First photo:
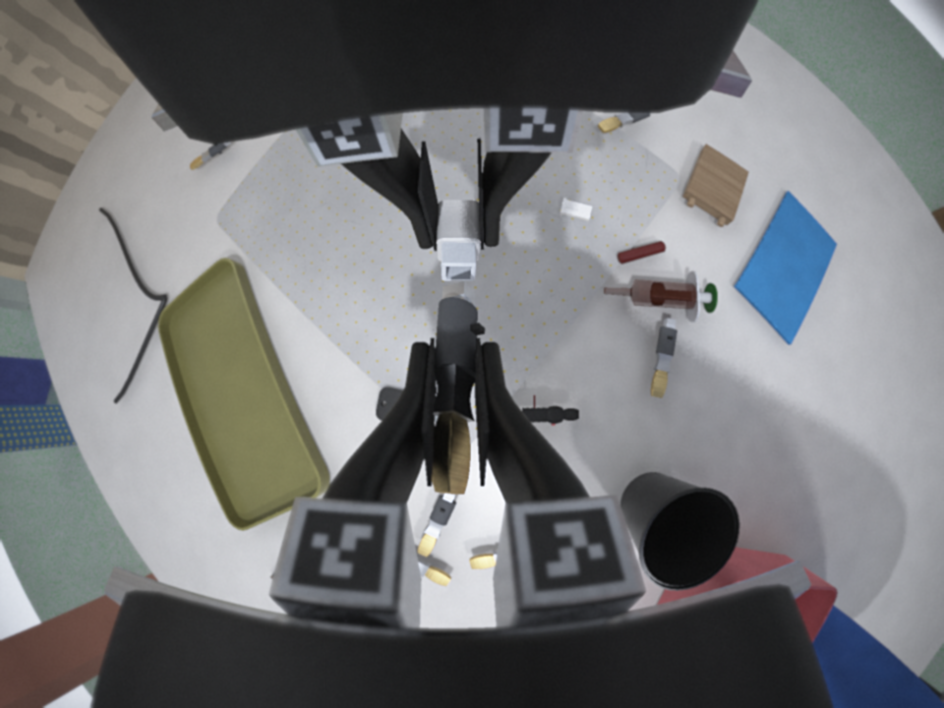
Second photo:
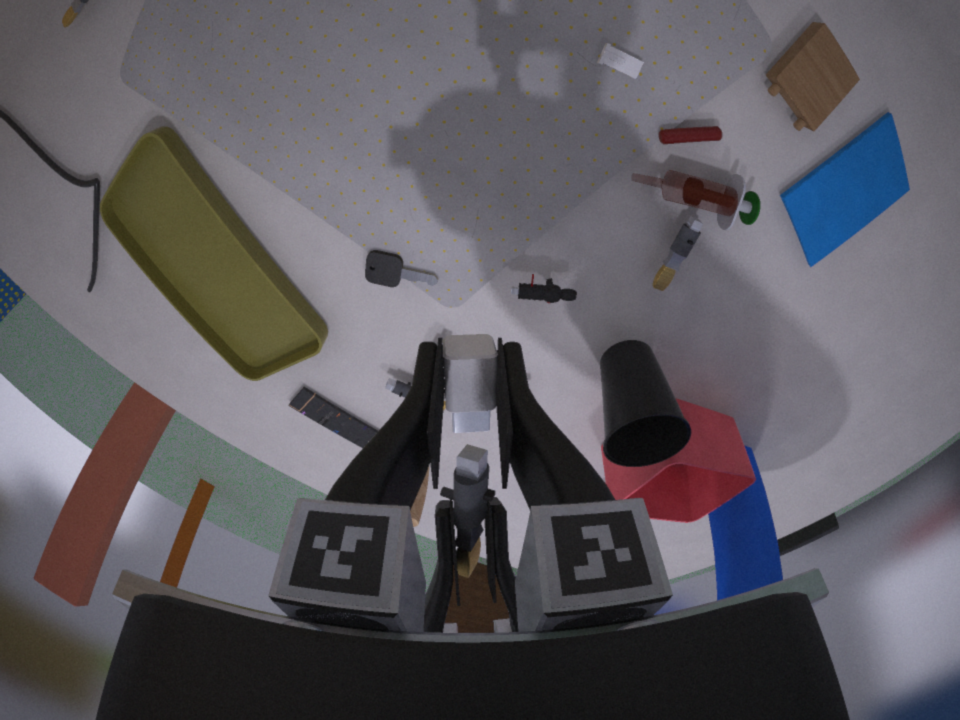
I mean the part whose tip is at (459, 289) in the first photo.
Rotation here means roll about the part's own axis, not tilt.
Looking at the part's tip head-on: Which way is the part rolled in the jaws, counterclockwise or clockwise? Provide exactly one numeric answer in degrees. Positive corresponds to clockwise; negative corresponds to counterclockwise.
29
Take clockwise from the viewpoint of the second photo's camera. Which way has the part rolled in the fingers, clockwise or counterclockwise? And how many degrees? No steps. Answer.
29 deg clockwise
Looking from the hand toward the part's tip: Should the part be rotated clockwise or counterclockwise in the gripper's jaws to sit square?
Clockwise
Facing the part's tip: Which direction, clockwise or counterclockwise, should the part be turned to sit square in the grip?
Counterclockwise
